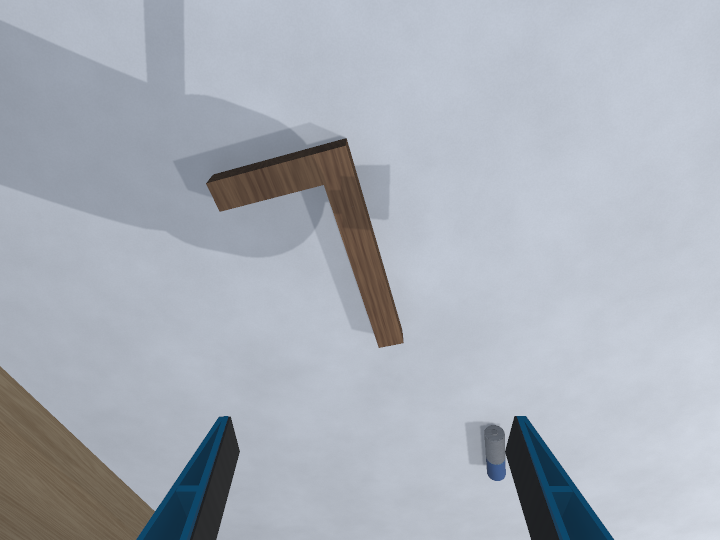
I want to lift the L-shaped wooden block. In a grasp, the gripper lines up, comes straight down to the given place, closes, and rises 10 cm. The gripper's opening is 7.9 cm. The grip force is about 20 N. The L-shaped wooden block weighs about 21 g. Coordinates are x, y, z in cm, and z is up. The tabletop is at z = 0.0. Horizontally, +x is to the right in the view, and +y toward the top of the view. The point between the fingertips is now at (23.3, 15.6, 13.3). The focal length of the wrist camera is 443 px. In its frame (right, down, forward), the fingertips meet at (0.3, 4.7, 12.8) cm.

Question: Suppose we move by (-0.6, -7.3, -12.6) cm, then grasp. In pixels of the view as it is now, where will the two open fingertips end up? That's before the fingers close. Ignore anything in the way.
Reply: (293, 335) and (421, 334)

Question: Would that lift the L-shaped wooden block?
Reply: Yes.

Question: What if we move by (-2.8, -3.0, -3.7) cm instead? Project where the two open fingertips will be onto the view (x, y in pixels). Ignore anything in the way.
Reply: (199, 402) and (398, 402)
